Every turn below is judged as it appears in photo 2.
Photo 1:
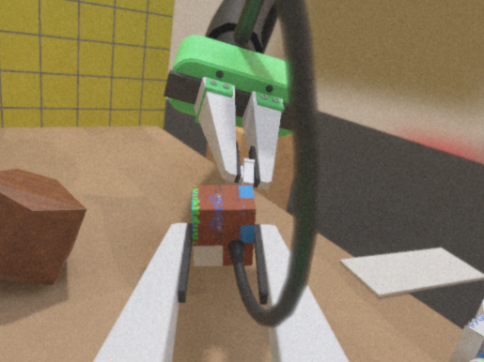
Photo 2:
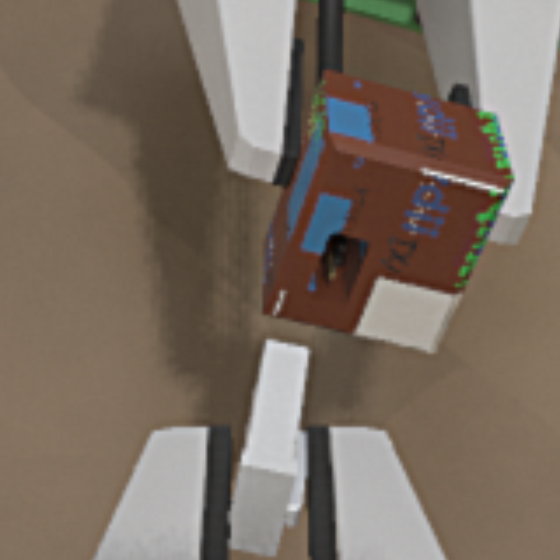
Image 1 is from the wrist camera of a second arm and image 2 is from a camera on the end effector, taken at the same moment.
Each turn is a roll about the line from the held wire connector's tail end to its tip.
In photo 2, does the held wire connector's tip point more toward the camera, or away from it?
away

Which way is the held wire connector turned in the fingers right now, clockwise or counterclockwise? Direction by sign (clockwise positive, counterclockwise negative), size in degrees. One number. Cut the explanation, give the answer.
10
